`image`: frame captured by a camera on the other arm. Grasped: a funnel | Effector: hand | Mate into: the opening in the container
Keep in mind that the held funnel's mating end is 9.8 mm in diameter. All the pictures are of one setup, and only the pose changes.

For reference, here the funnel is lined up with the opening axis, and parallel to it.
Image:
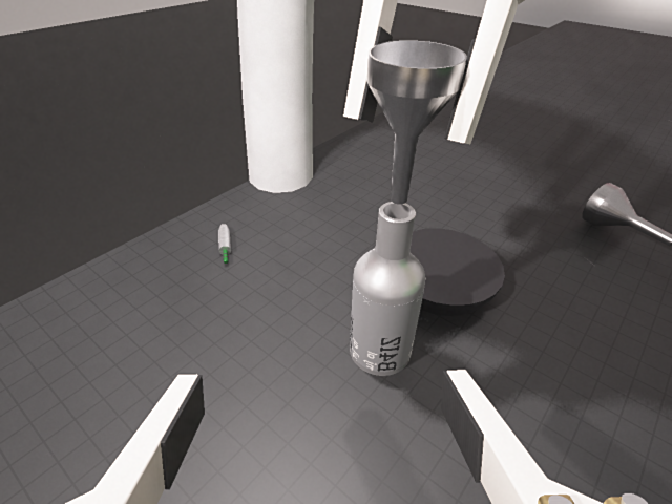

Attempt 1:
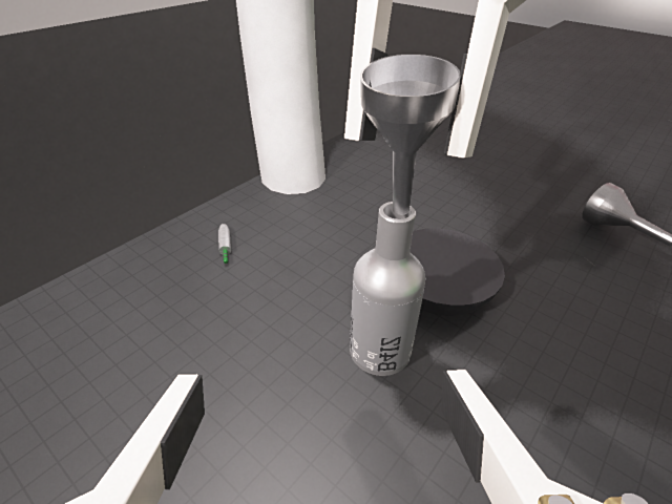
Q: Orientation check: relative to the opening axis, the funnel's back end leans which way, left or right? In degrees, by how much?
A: Left, 3°
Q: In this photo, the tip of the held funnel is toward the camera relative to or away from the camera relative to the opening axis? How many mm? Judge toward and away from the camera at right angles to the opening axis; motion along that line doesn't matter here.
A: Toward, 1 mm
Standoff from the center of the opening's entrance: 2 mm

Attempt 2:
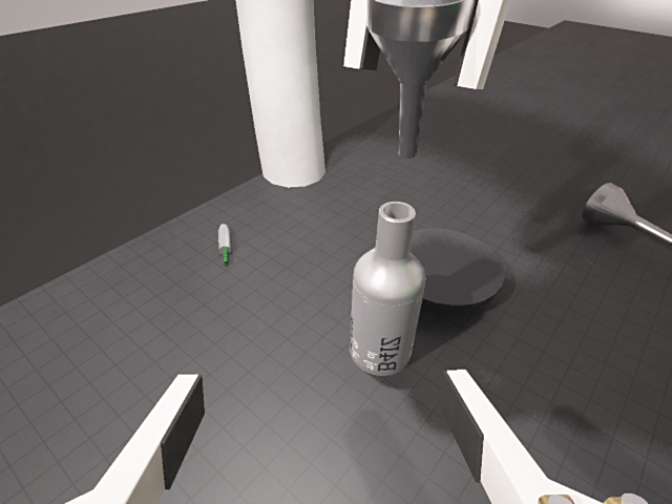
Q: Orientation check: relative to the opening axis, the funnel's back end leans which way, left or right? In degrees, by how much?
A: Left, 2°
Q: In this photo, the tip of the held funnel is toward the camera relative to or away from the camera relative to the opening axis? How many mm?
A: Away, 4 mm
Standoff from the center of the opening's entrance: 28 mm

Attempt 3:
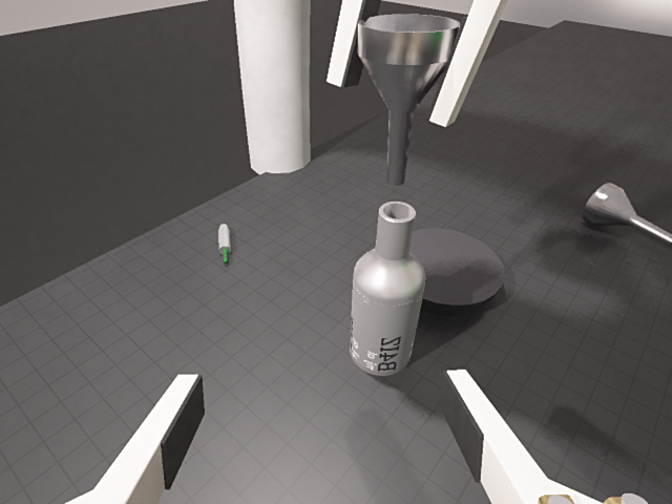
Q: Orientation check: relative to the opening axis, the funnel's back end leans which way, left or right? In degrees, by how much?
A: Left, 2°
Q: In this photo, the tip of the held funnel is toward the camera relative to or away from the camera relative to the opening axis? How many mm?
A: Toward, 1 mm
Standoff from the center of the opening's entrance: 16 mm

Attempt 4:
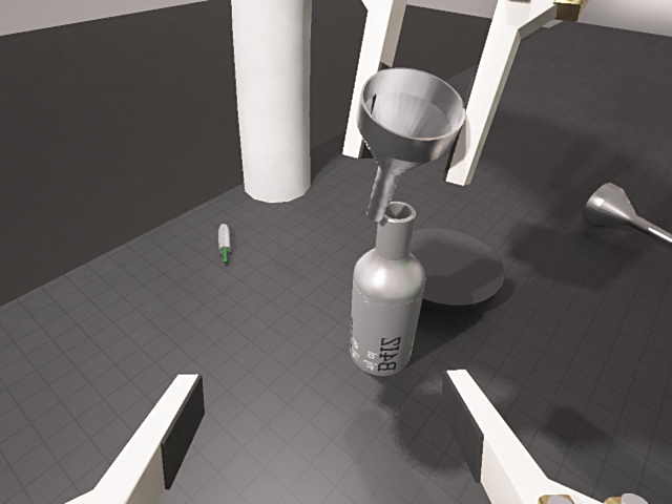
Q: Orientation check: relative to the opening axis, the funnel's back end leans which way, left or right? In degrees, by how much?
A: Right, 9°
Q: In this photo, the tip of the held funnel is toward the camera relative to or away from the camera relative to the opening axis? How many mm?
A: Toward, 7 mm
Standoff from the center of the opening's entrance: 1 mm
